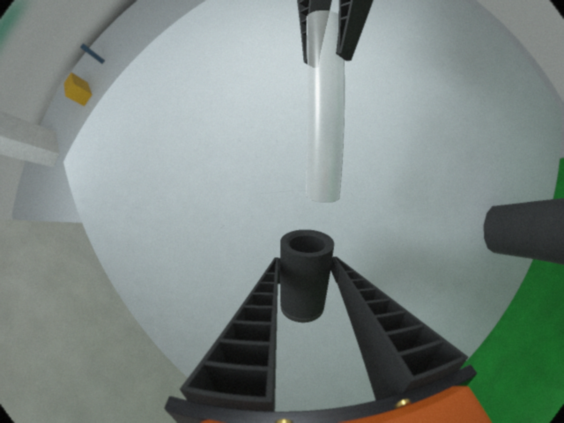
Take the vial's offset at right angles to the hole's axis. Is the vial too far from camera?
Yes
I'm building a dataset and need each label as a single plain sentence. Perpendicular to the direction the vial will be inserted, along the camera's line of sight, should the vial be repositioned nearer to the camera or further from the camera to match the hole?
It should be repositioned nearer to the camera.
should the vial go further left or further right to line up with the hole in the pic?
further left
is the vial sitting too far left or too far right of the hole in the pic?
too far right
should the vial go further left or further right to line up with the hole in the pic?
further left
